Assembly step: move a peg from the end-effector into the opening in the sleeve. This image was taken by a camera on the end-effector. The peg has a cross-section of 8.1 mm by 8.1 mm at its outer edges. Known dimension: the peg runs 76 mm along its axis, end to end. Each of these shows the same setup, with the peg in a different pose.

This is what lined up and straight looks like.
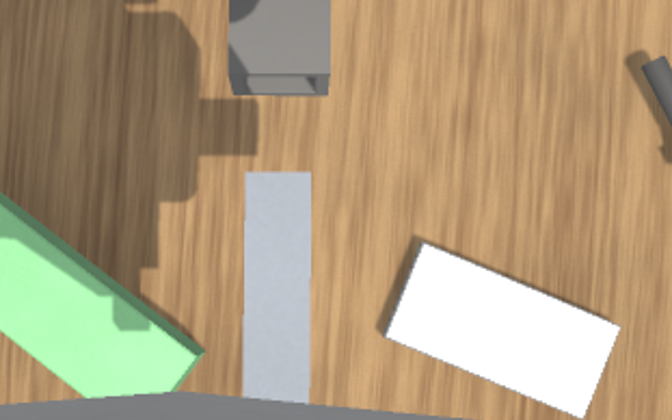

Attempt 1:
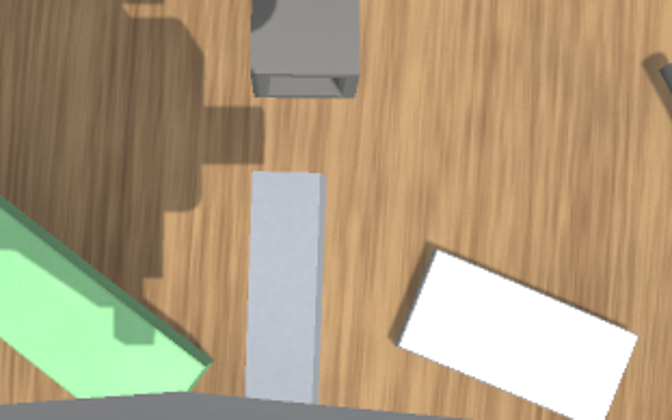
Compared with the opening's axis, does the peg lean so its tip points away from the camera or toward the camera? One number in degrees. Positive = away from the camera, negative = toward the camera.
-5
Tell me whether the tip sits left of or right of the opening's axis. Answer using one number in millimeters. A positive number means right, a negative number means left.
-1.6

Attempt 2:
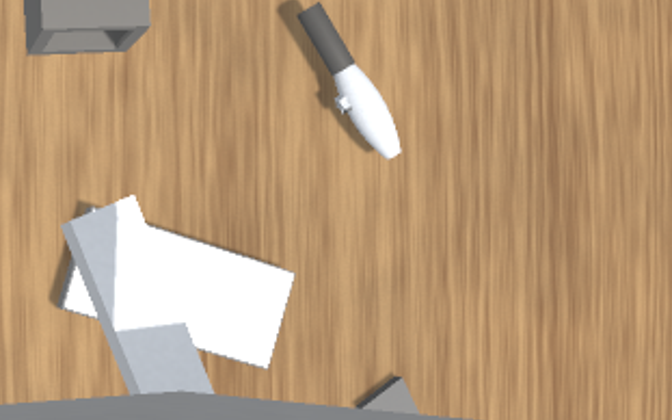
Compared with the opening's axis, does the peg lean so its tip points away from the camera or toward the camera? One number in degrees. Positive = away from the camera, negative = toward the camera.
-5
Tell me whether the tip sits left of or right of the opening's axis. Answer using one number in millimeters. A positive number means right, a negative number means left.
-0.5

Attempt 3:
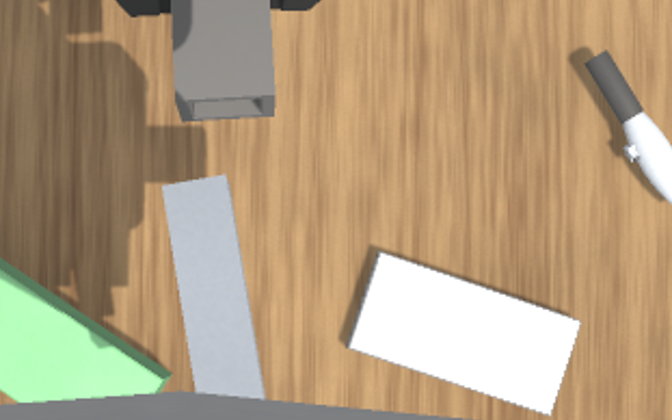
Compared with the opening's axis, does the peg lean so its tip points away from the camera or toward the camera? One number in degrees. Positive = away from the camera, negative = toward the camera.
2
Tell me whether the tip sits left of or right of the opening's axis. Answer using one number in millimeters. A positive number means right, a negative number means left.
-4.4

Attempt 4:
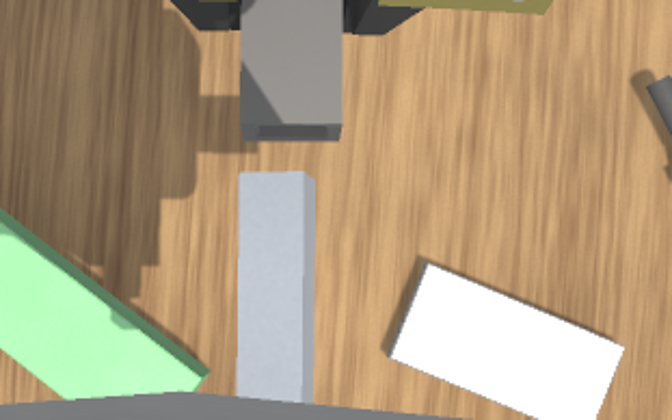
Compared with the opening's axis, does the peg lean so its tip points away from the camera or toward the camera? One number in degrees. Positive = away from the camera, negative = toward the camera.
0
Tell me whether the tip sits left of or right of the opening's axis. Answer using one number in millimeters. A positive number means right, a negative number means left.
-1.6

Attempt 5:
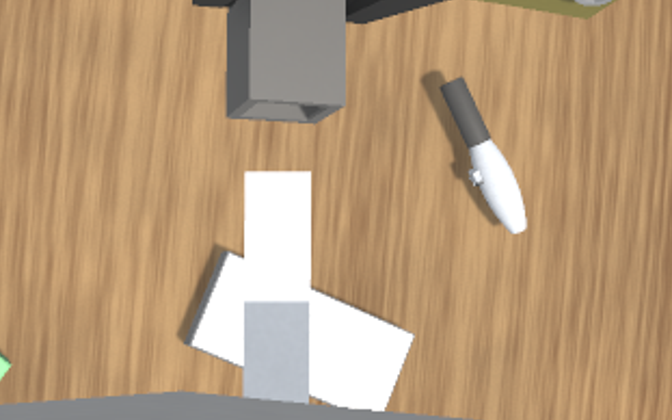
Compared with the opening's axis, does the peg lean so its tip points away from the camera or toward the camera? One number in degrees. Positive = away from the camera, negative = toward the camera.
0
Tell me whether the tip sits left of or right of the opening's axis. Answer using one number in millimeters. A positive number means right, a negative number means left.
-0.6

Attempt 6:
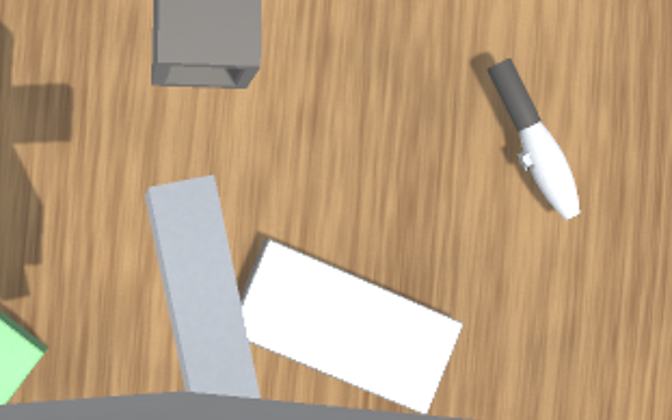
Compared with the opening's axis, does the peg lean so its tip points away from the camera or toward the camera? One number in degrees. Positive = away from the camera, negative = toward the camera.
-2
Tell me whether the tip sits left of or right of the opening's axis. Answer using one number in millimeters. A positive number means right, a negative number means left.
-2.9

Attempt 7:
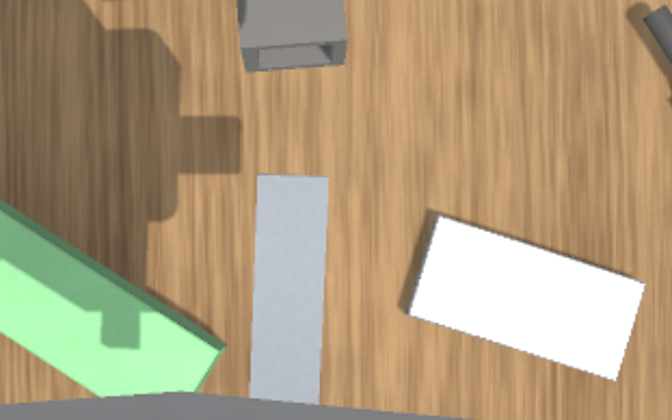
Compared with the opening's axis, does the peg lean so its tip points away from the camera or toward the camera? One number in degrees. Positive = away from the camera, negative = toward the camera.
-10
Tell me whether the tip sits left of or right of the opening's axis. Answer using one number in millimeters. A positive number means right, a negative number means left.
-1.3
